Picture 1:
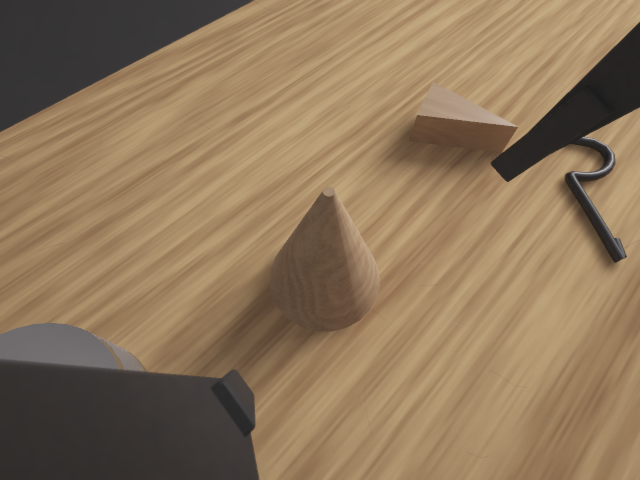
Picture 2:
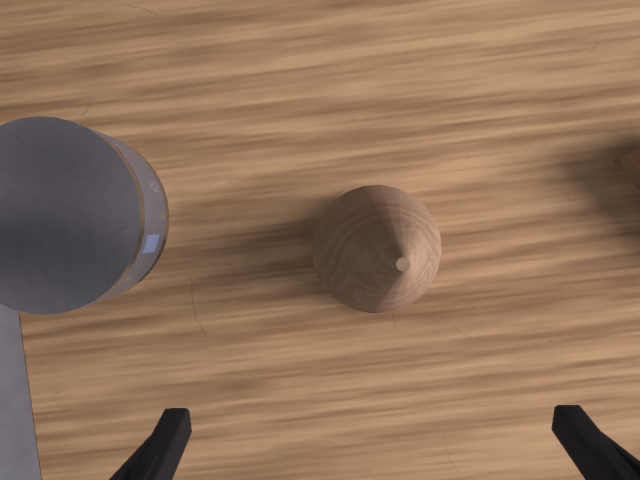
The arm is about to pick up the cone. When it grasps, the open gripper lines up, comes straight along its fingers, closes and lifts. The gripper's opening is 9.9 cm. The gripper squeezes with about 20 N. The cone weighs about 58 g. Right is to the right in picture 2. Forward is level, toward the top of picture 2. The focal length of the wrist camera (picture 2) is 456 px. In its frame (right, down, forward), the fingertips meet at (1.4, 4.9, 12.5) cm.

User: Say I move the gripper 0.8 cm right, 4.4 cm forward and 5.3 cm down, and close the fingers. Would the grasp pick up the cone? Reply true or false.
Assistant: true

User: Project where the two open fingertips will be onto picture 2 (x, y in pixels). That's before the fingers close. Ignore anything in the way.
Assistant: (251, 249) and (507, 245)

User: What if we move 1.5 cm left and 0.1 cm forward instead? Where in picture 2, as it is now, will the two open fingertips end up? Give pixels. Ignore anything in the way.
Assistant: (136, 415) and (495, 413)

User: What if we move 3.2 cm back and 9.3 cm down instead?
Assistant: (250, 403) and (456, 401)
